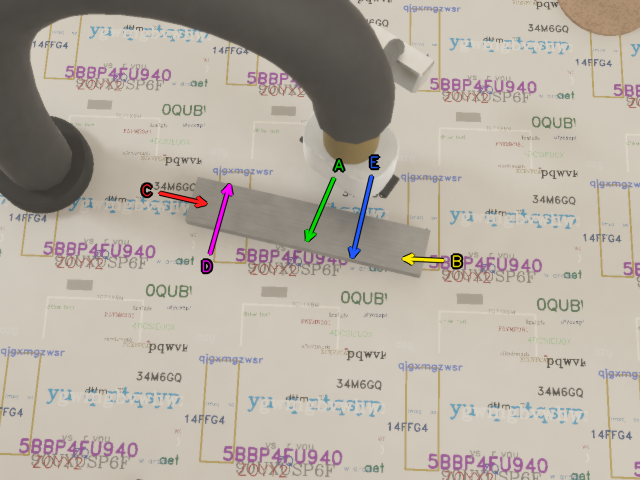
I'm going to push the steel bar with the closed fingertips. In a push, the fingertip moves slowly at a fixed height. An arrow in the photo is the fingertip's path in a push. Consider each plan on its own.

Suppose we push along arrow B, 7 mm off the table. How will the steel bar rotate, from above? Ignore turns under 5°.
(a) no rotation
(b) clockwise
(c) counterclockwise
a

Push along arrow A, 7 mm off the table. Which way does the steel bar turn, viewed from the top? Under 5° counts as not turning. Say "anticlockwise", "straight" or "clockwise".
clockwise

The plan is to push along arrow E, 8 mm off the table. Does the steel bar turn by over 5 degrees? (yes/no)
yes

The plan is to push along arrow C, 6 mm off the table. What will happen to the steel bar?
It slides along with almost no turn.
